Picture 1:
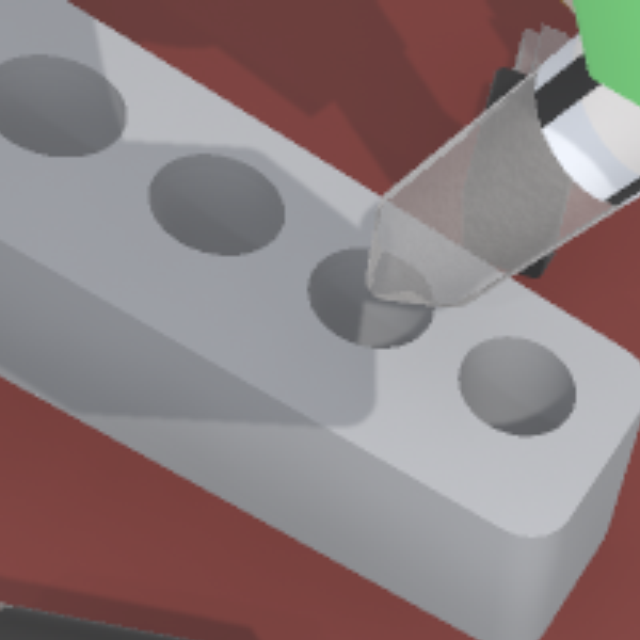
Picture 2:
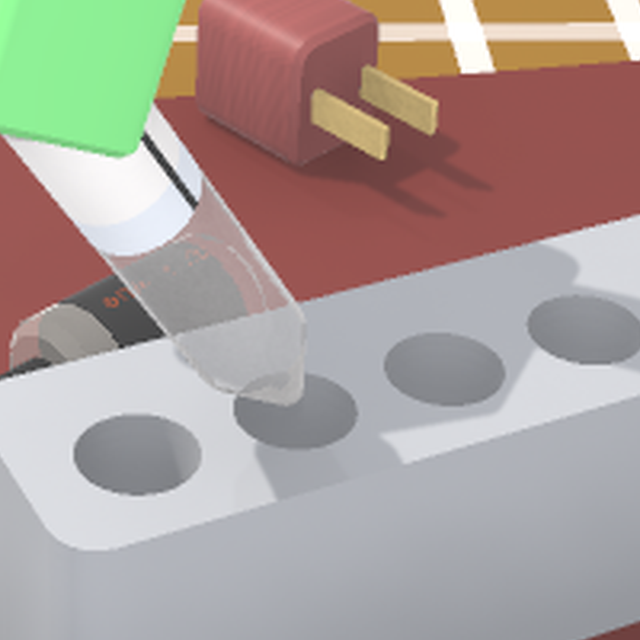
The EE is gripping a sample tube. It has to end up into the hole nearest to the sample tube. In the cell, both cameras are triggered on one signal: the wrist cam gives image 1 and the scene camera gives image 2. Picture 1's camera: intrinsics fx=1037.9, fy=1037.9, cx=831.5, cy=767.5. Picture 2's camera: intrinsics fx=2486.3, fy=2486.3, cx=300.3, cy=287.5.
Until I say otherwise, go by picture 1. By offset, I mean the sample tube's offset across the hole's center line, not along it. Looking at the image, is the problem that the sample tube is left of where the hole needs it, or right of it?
It's right of it.

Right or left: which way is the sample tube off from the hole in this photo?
It's off to the right.

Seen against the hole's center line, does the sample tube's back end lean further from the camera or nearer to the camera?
Nearer

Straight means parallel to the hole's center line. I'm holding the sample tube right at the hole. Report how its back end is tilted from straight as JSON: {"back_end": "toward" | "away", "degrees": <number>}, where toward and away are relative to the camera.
{"back_end": "toward", "degrees": 13}

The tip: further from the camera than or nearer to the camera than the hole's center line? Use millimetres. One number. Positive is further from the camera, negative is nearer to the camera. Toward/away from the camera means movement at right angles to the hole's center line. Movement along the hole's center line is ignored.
-0.5

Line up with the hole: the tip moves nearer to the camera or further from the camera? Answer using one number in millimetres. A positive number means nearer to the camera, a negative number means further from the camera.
-0.5

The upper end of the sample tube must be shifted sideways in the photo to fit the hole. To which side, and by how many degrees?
Left, 30°

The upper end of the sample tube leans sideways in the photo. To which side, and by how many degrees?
Right, 30°
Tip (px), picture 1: [379, 285]
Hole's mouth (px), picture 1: [372, 297]
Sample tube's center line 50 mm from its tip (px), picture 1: [616, 114]
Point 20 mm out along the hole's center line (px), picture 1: [362, 186]
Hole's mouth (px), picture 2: [295, 410]
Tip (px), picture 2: [289, 392]
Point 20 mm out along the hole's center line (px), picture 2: [303, 283]
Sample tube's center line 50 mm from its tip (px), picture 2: [126, 180]
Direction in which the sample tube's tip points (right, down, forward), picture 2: [0.36, 0.51, 0.78]
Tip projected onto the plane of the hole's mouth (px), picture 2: [288, 412]
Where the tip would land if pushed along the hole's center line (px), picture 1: [380, 301]

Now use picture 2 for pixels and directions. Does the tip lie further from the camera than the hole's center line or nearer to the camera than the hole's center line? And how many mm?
Nearer, 0.7 mm
